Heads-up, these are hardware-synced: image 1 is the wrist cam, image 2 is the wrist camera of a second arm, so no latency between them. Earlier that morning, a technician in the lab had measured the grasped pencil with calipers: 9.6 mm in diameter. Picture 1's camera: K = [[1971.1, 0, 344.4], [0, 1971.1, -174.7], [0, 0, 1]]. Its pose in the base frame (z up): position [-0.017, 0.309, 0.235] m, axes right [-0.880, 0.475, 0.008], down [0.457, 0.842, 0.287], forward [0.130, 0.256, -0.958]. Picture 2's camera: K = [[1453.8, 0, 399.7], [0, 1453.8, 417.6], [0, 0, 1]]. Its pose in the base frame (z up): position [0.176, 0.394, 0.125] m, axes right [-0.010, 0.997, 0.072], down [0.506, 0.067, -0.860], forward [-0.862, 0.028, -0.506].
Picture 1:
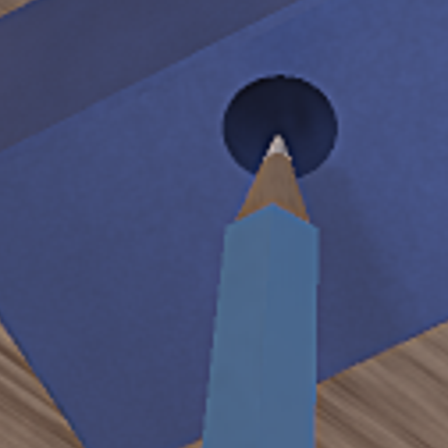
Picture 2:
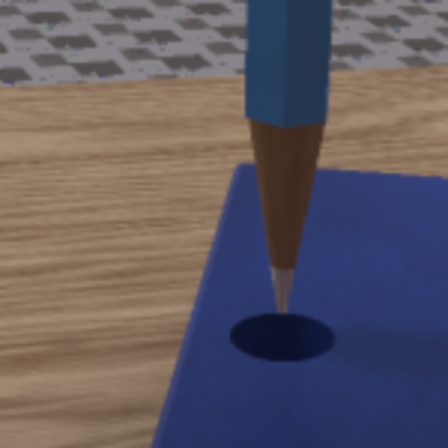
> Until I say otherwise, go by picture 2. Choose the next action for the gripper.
It's lined up and straight, so guide it straight in.
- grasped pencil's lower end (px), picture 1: [278, 140]
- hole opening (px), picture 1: [280, 128]
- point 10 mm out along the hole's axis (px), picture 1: [277, 172]
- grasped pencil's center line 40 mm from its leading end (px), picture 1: [265, 351]
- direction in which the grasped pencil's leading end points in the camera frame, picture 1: [-0.01, -0.28, 0.96]
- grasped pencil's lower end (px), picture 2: [282, 311]
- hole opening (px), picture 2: [282, 336]
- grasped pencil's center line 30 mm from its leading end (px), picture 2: [289, 45]
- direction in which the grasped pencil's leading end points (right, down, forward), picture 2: [-0.07, 0.86, 0.50]
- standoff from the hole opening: 0.3 cm
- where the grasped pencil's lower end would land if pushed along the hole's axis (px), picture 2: [281, 336]
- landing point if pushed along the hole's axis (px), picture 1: [279, 127]
